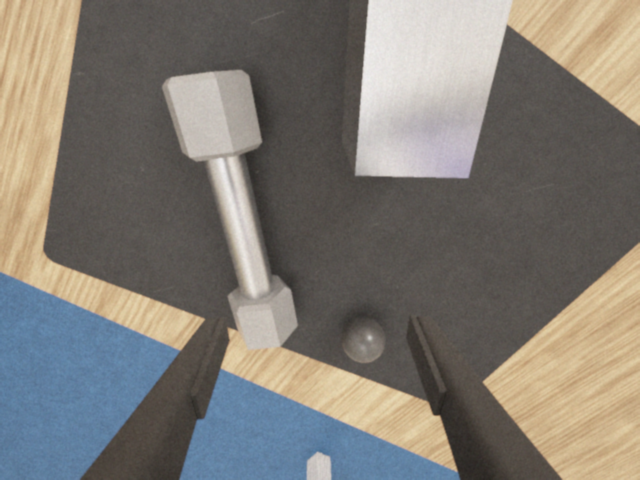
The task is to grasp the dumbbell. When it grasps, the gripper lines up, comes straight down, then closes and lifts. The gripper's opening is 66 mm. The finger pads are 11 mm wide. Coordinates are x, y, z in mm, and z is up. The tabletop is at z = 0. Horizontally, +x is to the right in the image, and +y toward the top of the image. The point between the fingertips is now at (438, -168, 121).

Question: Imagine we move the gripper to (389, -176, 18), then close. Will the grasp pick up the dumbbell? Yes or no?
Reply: Yes

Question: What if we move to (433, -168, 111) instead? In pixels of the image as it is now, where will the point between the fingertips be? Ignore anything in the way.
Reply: (305, 308)

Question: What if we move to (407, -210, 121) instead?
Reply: (246, 402)

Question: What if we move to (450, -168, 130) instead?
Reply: (354, 345)

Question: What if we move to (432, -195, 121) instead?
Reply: (304, 376)

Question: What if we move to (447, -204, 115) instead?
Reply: (339, 379)

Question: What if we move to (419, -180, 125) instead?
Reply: (266, 357)

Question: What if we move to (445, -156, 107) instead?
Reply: (335, 278)
